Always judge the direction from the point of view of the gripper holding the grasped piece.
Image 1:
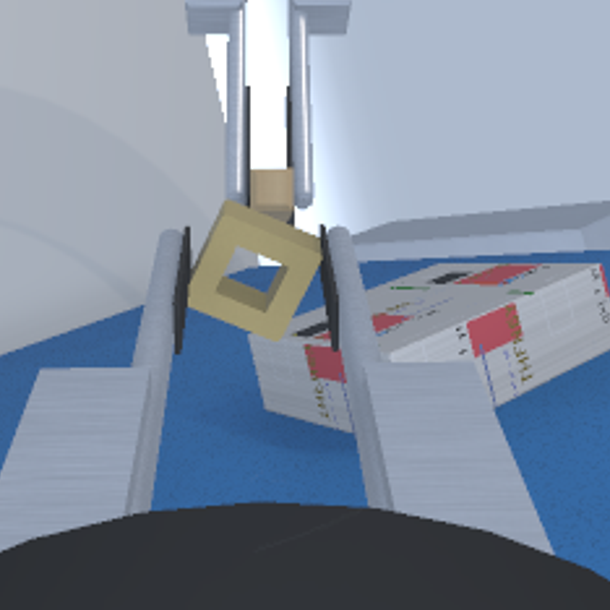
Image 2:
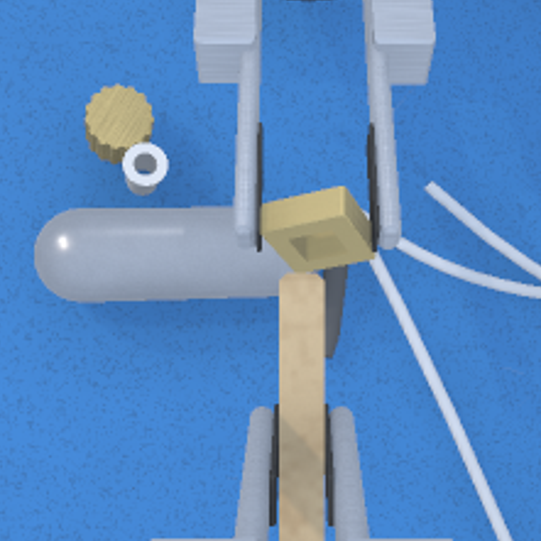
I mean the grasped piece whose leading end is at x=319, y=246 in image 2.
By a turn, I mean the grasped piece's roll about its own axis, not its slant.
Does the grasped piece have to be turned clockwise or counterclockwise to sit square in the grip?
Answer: Counterclockwise
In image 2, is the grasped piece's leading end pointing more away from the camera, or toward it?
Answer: Toward
